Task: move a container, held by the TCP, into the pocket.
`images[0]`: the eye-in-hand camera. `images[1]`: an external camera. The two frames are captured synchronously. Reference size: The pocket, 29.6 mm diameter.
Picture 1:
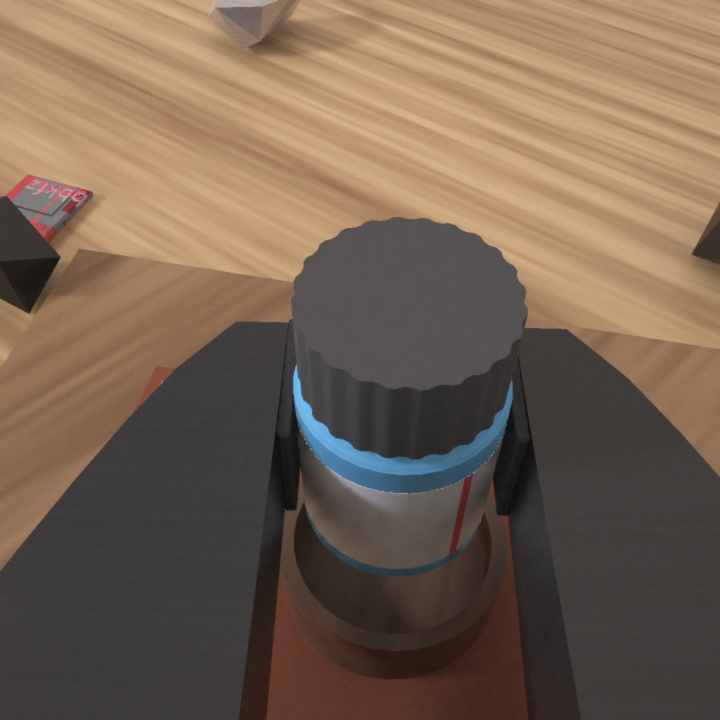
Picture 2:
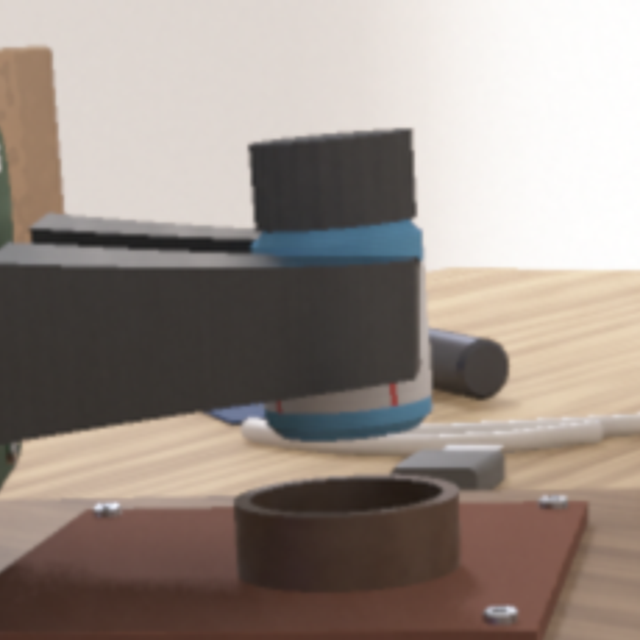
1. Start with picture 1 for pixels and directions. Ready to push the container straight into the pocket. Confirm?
Yes. It's lined up and straight, so push it straight in.
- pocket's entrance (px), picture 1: (392, 537)
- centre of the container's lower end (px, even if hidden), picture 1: (393, 498)
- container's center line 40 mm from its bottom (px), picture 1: (408, 306)
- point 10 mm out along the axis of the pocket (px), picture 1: (395, 502)
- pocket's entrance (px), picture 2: (345, 494)
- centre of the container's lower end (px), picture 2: (349, 429)
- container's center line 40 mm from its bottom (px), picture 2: (330, 148)
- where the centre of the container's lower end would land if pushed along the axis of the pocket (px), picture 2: (351, 494)
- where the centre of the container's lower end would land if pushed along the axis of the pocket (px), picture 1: (391, 531)

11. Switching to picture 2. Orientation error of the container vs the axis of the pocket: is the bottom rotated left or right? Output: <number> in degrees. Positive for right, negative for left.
2
